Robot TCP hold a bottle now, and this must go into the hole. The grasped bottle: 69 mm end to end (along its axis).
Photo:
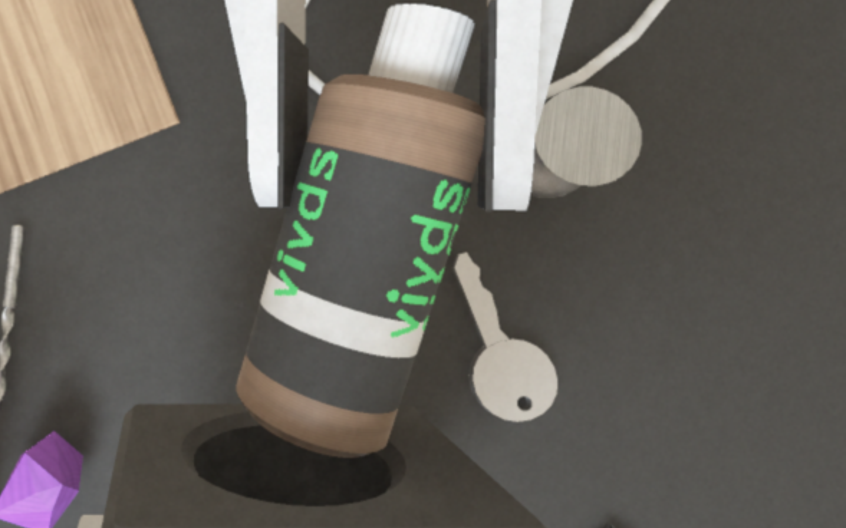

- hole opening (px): (289, 450)
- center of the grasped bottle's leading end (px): (306, 420)
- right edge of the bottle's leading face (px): (371, 442)
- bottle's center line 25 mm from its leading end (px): (348, 282)
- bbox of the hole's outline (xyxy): [193, 415, 392, 498]
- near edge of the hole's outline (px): (287, 497)
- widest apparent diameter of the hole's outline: 200 px
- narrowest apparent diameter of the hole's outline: 82 px
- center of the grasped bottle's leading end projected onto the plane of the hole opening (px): (306, 438)
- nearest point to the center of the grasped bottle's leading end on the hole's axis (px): (289, 431)

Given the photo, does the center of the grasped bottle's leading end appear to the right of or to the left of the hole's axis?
right

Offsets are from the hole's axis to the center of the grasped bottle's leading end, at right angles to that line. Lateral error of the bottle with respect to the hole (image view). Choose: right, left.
Right

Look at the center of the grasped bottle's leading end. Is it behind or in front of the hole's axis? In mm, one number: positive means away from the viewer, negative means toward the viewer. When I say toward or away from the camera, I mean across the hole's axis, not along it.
5.5

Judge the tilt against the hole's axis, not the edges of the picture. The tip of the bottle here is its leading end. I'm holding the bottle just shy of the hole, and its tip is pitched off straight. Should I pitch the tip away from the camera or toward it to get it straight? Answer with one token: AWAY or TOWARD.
TOWARD

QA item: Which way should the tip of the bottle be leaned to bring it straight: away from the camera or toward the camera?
The tip should be leaned 2.2° toward the camera.

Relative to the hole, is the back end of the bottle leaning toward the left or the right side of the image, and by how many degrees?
Toward the right side, 15.4 degrees
